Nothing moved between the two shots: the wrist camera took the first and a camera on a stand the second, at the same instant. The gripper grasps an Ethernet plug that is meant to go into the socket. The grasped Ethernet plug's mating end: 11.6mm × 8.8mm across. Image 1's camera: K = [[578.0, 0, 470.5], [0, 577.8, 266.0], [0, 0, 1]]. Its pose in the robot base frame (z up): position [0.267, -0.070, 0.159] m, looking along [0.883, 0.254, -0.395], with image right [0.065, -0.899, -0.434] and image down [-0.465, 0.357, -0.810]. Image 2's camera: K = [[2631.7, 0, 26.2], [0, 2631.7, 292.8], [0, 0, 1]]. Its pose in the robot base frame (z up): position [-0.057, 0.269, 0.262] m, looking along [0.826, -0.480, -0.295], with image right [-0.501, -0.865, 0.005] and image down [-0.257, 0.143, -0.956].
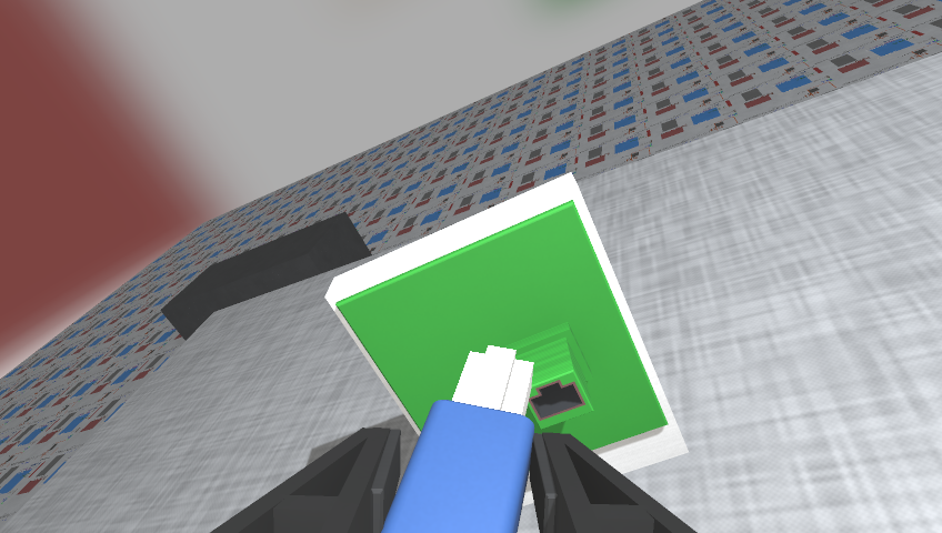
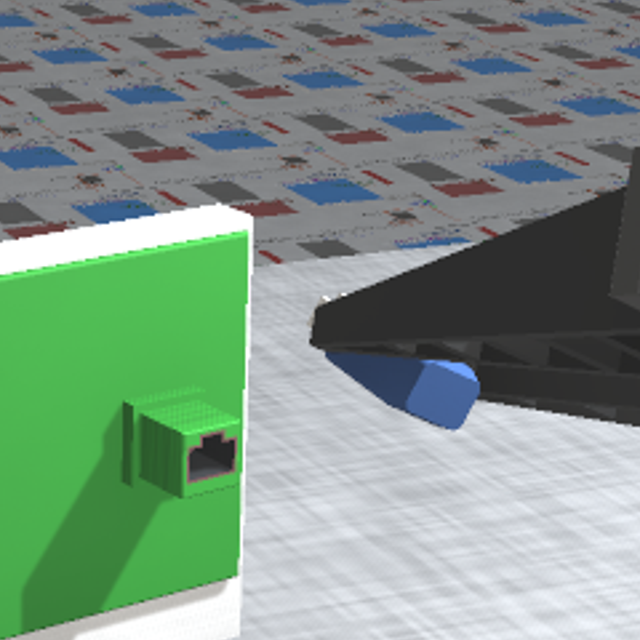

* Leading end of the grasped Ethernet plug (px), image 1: (501, 369)
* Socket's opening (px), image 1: (556, 401)
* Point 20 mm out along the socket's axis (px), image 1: (566, 455)
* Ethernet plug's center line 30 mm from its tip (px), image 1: (458, 514)
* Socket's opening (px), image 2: (211, 460)
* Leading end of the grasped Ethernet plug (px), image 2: (335, 320)
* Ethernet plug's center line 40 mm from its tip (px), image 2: (424, 383)
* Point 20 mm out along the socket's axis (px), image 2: (268, 488)
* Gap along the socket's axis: 38.1 mm
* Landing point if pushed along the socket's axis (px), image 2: (221, 274)
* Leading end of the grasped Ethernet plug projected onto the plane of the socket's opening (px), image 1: (495, 274)
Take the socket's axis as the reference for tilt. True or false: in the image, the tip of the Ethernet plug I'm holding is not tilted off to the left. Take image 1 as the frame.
True
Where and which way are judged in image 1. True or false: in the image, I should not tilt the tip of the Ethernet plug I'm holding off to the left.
False
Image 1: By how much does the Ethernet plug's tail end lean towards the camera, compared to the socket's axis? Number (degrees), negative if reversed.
-5
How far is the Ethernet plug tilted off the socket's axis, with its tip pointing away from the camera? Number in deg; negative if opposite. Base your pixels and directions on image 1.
-5
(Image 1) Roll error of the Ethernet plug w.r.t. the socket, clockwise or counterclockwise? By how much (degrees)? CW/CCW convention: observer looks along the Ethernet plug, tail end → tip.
Clockwise, 27 degrees
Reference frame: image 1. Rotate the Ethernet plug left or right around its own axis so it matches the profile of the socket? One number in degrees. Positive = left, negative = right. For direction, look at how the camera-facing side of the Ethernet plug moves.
27
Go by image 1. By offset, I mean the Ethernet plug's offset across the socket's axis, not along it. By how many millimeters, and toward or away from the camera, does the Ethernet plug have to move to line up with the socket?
40.9 mm away from the camera.
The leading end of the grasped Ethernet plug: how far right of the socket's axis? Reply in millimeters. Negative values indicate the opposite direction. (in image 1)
-11.0
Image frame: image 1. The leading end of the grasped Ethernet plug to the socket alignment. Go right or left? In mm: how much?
Right, 11.0 mm
